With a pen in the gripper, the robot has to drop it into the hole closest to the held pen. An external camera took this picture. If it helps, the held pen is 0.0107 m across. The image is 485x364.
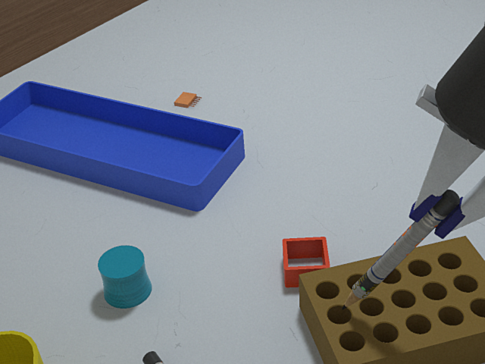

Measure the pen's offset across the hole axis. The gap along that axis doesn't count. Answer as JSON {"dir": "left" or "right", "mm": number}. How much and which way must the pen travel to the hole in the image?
{"dir": "left", "mm": 1.9}
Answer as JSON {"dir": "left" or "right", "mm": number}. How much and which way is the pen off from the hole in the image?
{"dir": "right", "mm": 1.9}
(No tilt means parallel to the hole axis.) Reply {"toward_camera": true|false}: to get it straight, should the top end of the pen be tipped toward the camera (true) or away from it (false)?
{"toward_camera": false}
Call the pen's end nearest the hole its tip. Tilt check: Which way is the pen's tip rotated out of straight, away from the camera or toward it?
The tip is rotated 4° away from the camera.
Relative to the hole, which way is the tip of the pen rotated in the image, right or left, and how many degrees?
Left, 28 degrees
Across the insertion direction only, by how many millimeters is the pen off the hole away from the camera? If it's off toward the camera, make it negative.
+2.9 mm
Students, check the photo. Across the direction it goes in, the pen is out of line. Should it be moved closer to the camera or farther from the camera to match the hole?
Closer
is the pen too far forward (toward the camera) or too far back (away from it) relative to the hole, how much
too far back, 2.9 mm
